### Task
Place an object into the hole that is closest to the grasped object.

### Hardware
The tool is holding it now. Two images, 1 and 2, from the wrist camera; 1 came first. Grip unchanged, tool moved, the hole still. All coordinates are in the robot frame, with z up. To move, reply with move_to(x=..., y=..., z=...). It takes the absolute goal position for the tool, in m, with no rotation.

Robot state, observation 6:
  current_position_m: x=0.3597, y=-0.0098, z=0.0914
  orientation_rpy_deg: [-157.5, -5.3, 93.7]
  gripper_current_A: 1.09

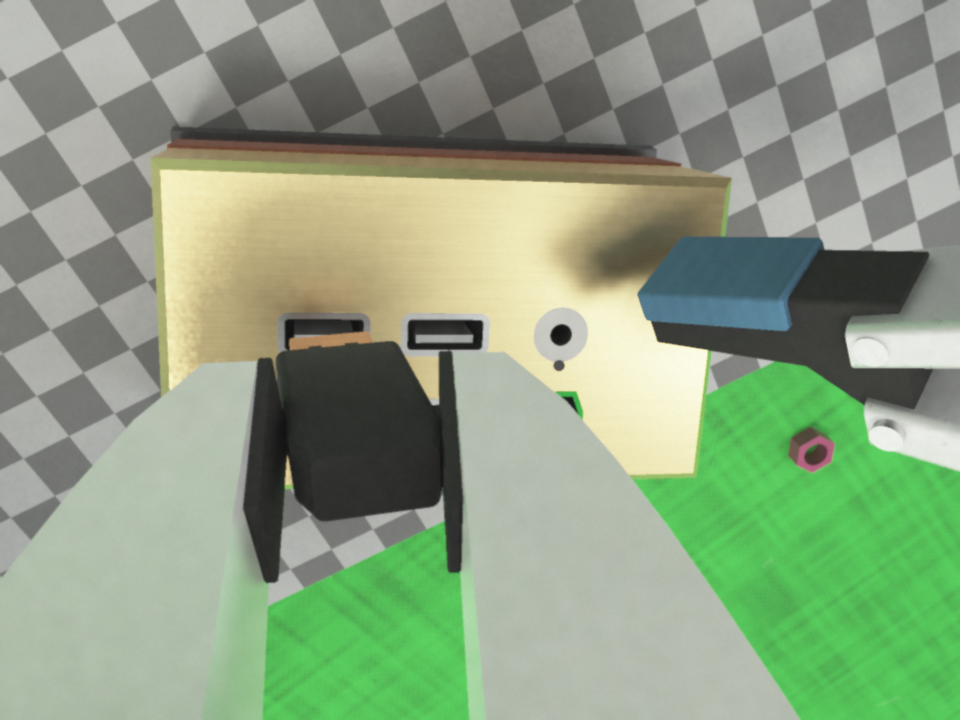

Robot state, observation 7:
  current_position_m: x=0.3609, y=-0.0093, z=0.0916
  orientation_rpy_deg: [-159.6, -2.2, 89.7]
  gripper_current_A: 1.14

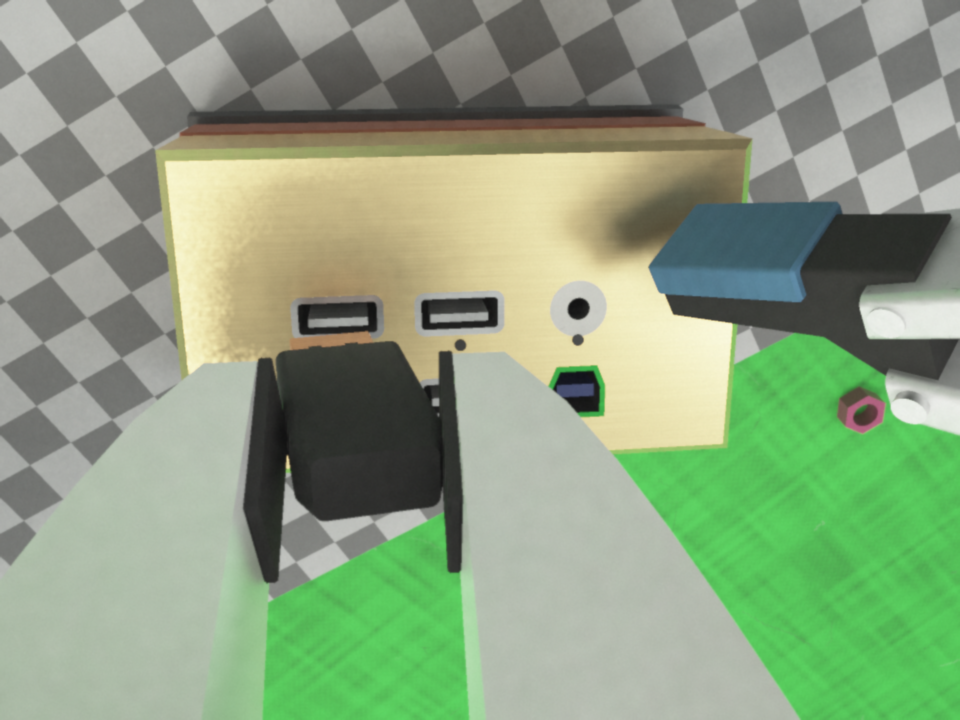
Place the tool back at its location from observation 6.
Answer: move_to(x=0.3597, y=-0.0098, z=0.0914)
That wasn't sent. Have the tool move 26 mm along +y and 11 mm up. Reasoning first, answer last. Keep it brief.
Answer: Now at x=0.3609, y=-0.0093, z=0.0916
Move by x=0.0000, y=0.0260, z=0.0110
x: 0.3609 + 0.0000 = 0.3609
y: -0.0093 + 0.0260 = 0.0167
z: 0.0916 + 0.0110 = 0.1026
Answer: move_to(x=0.3609, y=0.0167, z=0.1026)
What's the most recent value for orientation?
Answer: [-159.6, -2.2, 89.7]
